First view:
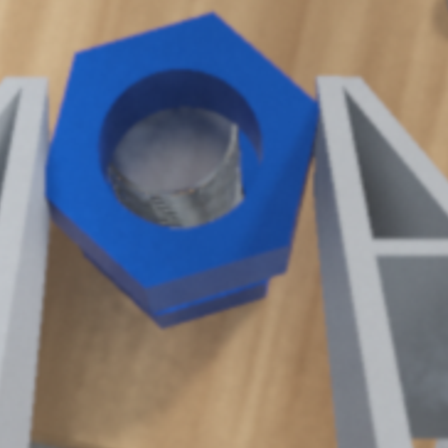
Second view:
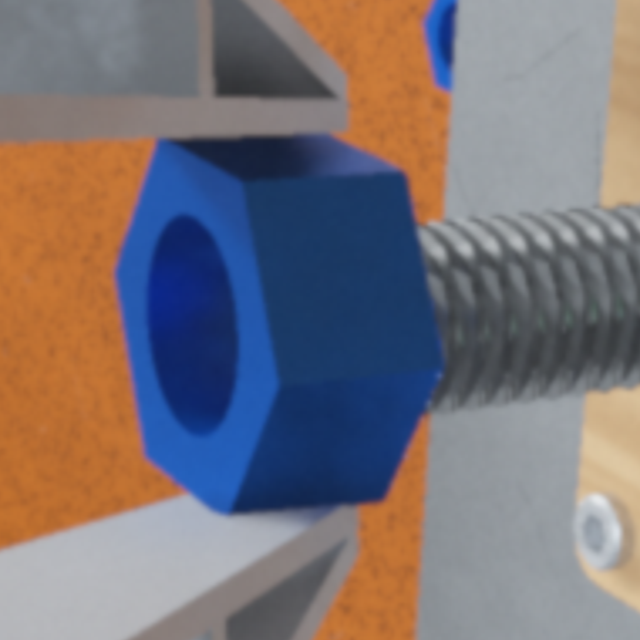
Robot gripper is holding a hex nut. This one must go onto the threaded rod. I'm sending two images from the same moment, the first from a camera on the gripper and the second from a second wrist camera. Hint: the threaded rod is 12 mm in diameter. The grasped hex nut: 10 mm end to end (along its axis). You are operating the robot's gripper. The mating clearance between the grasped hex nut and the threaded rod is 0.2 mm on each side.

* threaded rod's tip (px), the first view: (166, 125)
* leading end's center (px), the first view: (184, 181)
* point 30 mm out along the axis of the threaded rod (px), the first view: (144, 20)
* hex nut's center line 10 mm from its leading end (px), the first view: (180, 148)
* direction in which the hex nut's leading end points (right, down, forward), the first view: [0.05, 0.26, 0.96]
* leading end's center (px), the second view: (353, 310)
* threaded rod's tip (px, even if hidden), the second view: (347, 328)
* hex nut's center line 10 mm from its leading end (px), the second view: (194, 325)
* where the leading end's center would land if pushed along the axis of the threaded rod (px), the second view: (390, 305)
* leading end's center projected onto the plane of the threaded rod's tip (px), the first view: (185, 188)

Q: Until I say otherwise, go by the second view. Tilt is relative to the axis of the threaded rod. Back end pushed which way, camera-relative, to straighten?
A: Toward the camera.

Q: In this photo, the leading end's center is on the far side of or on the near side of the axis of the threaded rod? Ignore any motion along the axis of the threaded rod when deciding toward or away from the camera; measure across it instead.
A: near side

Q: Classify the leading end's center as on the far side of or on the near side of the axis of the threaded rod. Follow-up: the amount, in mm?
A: near side, 5.4 mm

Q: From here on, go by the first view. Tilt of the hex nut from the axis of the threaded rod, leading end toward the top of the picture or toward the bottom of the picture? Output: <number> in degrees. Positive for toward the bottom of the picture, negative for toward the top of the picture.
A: 3
